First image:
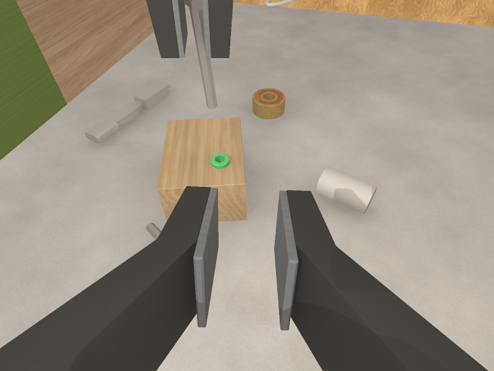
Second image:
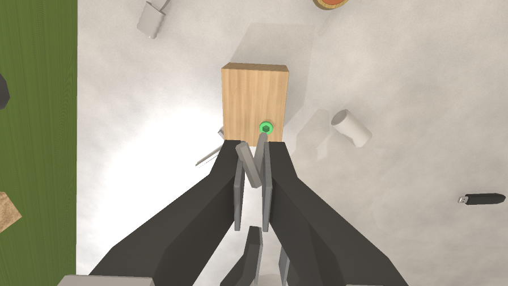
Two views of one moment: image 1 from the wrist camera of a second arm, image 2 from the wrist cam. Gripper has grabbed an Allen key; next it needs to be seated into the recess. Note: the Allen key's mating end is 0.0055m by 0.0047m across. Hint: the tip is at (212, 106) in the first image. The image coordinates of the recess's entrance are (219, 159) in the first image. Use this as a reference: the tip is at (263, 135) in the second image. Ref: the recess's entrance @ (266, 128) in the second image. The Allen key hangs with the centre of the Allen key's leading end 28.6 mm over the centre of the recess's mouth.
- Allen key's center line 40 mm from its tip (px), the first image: (198, 23)
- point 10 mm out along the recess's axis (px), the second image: (265, 134)
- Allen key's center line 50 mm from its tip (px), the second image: (254, 182)
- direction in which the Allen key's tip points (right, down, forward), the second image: [0.11, -0.41, 0.90]
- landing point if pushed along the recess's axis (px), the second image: (264, 118)
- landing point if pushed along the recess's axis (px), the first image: (217, 149)

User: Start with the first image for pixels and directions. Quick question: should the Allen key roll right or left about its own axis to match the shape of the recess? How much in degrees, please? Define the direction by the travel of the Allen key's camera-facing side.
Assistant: Can't tell exactly from this view: probably between 29 degrees left and 6 degrees right. A closer look or another angle would help.

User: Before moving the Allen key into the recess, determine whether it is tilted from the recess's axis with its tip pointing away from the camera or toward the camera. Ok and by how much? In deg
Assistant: toward, 3 degrees

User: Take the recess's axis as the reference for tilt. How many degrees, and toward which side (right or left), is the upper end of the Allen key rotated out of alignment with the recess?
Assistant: 3° to the left

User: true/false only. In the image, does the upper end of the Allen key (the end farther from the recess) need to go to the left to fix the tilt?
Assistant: false

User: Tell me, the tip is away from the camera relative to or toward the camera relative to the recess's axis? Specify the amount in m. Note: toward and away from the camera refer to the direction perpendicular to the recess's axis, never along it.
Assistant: away, 0.008 m

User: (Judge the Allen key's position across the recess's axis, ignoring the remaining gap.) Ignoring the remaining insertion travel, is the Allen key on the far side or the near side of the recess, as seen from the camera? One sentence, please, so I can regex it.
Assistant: It is on the far side.

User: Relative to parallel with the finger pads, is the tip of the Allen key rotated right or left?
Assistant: right

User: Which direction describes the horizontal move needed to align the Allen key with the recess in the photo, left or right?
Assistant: Right

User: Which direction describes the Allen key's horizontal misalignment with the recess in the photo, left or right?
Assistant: Left

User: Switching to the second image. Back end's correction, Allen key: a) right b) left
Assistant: a

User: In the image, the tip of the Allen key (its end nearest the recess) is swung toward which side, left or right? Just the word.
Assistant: right
